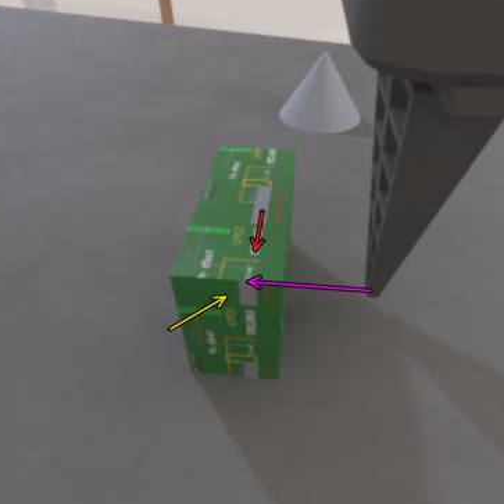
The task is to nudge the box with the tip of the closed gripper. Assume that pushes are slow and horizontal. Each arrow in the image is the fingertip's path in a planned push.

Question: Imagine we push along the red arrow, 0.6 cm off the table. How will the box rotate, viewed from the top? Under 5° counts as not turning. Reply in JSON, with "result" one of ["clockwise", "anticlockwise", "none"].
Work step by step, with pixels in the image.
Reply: The push goes from (262, 211) to (255, 250).
In the image, it goes mostly down.
The center of mass is at (247, 253). Projected to the push's height, it's at (248, 287).
The push's line passes through the center of mass.
Pushing down, through the center of mass, slides it with almost no turn.
Answer: {"result": "none"}
